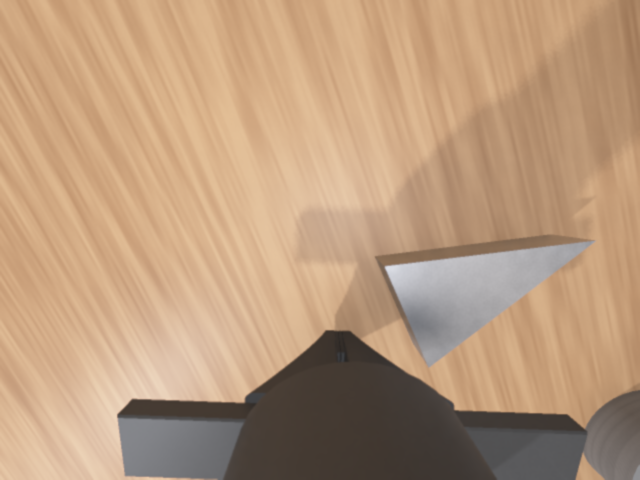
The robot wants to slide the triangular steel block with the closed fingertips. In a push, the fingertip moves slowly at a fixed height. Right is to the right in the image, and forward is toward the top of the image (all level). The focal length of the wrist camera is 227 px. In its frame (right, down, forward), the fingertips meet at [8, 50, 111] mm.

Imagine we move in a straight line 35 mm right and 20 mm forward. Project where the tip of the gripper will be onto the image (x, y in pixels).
[411, 304]

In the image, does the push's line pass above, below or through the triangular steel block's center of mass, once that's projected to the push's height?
Through it

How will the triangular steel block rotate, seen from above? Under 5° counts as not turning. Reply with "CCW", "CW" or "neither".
neither

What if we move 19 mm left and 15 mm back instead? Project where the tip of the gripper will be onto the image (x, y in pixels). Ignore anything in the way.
[299, 369]

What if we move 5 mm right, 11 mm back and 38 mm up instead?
[359, 444]

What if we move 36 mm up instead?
[345, 408]
